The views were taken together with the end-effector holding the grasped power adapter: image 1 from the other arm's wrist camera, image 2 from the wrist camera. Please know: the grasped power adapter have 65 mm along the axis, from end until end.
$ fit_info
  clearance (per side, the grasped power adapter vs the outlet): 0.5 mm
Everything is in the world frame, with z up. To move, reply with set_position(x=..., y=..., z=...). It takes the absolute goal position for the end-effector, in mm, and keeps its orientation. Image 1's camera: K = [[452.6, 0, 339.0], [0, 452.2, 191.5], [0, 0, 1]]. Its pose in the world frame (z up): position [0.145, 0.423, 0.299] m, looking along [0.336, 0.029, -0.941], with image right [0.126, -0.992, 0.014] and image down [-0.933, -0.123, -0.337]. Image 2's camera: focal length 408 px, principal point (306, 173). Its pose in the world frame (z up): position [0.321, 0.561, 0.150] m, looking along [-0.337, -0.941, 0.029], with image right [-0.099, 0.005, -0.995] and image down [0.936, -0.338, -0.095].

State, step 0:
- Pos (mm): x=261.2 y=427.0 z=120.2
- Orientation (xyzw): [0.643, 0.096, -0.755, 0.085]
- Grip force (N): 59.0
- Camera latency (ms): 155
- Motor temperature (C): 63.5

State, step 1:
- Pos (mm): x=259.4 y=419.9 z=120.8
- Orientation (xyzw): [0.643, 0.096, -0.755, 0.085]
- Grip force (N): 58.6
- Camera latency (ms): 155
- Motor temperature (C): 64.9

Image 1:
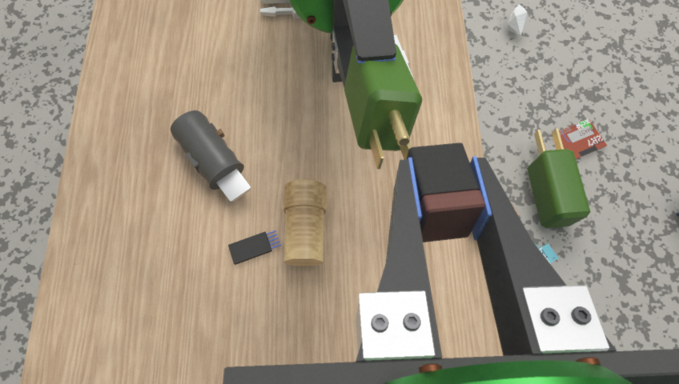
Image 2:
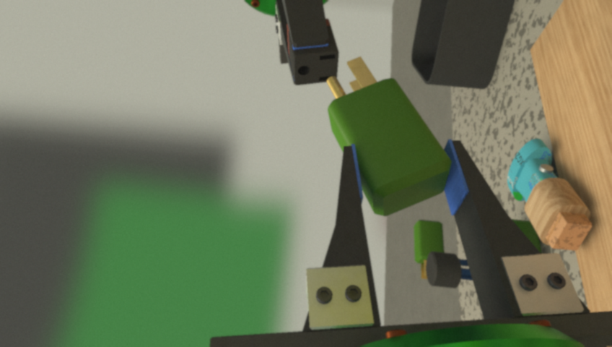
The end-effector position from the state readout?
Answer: x=259.4 y=419.9 z=120.8
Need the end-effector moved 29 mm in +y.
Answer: set_position(x=259.4, y=448.9, z=120.8)
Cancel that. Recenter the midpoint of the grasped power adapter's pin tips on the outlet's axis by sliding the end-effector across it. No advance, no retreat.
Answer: set_position(x=263.5, y=413.6, z=130.2)
